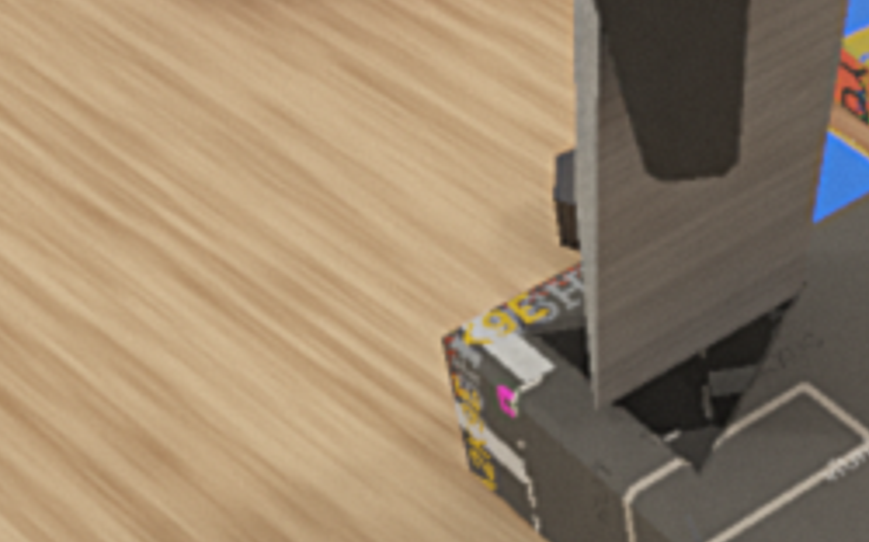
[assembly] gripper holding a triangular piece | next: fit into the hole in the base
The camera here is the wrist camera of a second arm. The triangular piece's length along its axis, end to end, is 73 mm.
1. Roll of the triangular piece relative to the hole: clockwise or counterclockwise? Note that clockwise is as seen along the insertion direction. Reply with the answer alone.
Clockwise
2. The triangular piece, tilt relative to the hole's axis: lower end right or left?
Left
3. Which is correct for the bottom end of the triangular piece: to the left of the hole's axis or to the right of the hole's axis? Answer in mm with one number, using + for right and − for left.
-1.2
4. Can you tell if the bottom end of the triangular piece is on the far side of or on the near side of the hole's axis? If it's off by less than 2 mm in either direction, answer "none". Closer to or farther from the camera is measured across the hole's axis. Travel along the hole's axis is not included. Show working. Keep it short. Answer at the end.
Lower end at (658, 297), hole at (675, 359)
Gap along the axis ≈ 5.5 mm
Pushed straight in, it lands at (662, 333)
Its miss has a component of 26.5 px to the far side
Scale that way ≈ 5.9 px/mm
Offset = 26.5 / 5.9 = 4.5 mm
Answer: Far side
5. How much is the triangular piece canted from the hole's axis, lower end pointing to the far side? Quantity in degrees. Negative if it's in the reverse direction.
17
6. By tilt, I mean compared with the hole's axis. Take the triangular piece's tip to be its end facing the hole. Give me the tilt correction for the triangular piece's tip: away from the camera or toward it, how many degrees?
Toward the camera, 17°
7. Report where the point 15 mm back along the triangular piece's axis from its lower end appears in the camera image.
(662, 221)
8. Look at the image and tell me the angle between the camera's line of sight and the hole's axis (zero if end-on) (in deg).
48°
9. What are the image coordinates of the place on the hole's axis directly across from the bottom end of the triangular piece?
(671, 322)
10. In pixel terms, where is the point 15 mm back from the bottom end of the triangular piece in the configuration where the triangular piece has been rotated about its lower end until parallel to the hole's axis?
(646, 191)
